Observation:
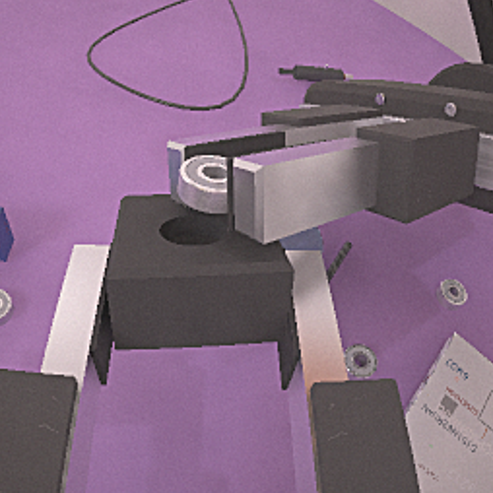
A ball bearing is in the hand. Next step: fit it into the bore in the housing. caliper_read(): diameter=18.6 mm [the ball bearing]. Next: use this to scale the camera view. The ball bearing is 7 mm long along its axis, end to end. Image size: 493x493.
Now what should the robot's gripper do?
Tilt the ball bearing's back end 7 deg left and 12 deg farther from the camera, pivoting on its leading end. Move the ball bearing 4.9 mm left and 0.7 mm closer to the camera. Then slide it straight in.
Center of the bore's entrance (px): [193, 229]
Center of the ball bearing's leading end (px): [211, 193]
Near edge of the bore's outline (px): [193, 245]
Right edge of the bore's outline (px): [228, 229]
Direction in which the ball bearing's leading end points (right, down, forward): [-0.12, 0.77, 0.62]
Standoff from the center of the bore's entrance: 10.6 mm
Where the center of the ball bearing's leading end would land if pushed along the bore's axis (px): [211, 228]
